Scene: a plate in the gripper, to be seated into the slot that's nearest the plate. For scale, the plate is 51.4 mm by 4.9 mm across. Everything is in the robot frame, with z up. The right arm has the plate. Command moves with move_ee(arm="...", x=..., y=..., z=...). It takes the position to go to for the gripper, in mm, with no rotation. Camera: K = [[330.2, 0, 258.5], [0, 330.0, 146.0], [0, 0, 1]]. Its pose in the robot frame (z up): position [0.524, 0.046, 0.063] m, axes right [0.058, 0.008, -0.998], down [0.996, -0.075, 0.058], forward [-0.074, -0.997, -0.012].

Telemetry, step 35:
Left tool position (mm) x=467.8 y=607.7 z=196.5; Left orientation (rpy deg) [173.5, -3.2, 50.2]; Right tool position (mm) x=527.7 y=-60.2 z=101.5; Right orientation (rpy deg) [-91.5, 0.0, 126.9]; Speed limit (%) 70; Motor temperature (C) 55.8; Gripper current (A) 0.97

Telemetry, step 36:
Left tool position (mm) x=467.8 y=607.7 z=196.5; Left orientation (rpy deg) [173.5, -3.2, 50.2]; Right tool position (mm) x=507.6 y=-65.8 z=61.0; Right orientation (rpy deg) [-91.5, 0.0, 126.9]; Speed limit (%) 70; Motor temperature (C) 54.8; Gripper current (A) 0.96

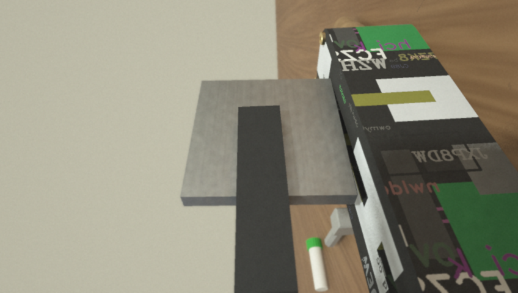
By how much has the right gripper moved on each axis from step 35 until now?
x=-20.1 y=-5.6 z=-40.5
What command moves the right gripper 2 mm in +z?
move_ee(arm="right", x=507.6, y=-65.8, z=63.0)
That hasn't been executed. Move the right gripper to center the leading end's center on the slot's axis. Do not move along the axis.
move_ee(arm="right", x=508.5, y=-66.6, z=61.0)
